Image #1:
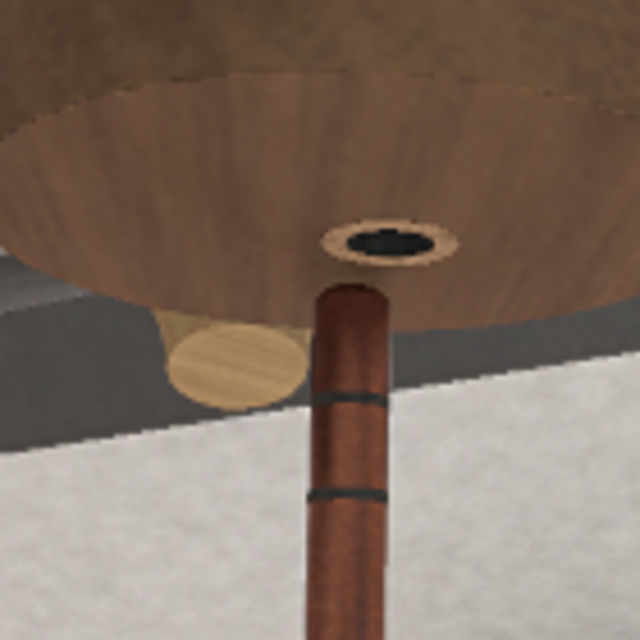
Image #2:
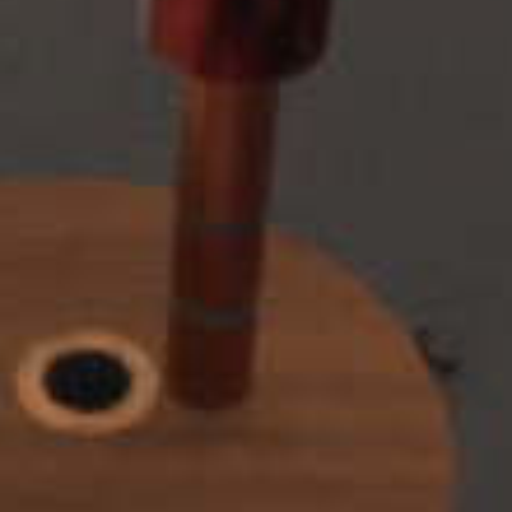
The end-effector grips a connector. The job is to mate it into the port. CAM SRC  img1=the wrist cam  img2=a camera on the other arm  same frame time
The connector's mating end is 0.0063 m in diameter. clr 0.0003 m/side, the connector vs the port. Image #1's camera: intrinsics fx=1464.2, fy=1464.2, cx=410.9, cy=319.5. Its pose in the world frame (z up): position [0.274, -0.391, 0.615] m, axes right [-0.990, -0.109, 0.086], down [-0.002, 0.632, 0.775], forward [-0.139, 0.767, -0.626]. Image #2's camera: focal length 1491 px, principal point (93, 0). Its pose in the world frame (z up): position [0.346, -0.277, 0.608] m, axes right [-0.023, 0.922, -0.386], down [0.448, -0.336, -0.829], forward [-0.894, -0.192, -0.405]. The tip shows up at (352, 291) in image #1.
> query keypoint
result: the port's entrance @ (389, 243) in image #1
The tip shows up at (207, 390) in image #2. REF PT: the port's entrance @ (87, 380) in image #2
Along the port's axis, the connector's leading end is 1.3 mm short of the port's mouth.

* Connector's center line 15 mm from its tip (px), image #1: (348, 473)
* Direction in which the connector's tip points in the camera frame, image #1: [0.01, -0.96, 0.27]
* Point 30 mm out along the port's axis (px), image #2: (95, 32)
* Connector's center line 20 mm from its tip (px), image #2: (224, 164)
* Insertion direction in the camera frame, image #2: [-0.02, 0.87, 0.49]
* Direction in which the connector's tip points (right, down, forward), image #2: [-0.02, 0.87, 0.49]
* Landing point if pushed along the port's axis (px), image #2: (206, 403)
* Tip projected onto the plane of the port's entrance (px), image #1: (352, 275)

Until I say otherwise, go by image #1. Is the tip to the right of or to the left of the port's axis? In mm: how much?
2.9 mm left

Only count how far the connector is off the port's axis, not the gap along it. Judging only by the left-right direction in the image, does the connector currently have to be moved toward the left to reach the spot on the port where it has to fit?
No

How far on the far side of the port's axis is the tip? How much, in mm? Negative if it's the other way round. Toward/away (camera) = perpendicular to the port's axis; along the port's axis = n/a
8.5

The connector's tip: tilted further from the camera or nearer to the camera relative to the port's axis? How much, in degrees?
0°
